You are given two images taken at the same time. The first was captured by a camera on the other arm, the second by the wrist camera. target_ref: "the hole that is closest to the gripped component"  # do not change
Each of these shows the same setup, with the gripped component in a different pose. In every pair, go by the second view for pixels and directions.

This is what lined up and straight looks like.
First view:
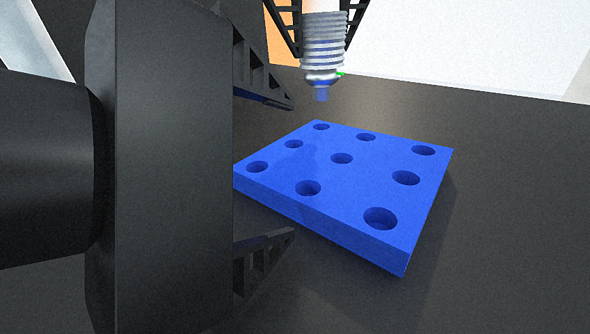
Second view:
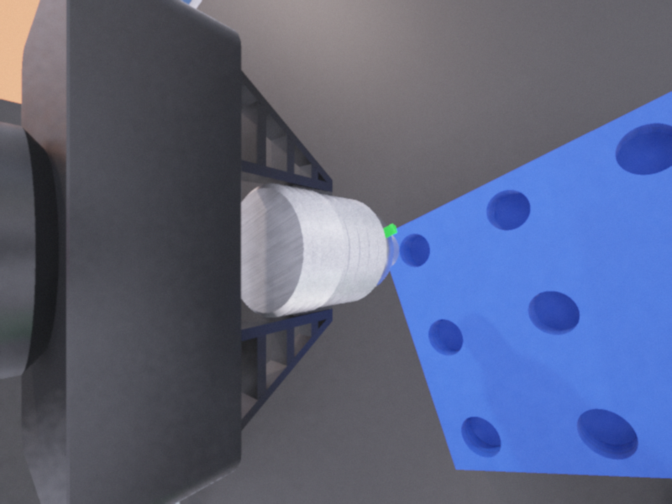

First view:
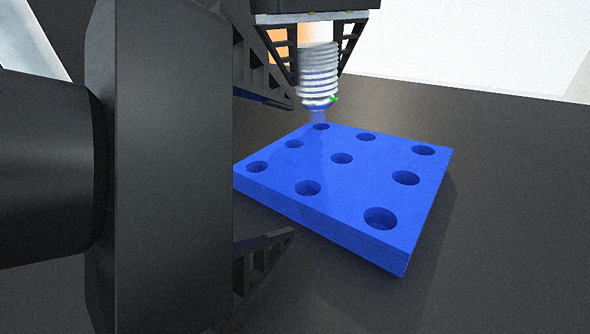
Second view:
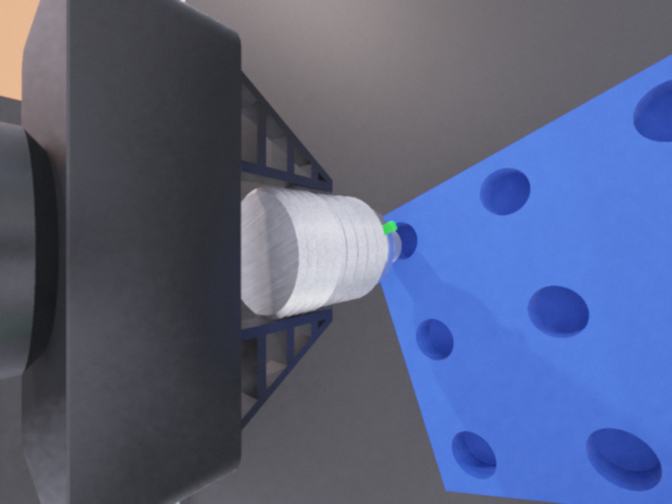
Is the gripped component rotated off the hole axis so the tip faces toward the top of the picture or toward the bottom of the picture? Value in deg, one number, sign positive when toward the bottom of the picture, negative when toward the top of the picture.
-3
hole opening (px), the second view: (400, 241)
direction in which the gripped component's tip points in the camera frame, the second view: [0.69, -0.05, 0.72]
